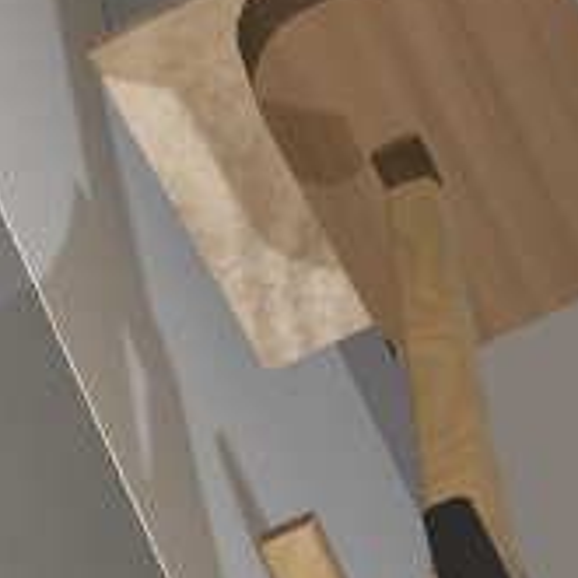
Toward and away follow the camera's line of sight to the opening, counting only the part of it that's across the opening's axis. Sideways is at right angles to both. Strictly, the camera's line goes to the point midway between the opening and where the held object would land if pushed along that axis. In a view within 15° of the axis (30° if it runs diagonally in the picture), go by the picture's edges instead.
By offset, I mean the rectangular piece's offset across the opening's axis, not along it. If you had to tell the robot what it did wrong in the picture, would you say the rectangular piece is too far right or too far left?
I'd say it's too far left.

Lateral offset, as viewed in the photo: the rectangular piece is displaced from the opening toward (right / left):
Left

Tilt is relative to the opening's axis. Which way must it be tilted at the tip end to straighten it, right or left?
left

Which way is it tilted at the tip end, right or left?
right
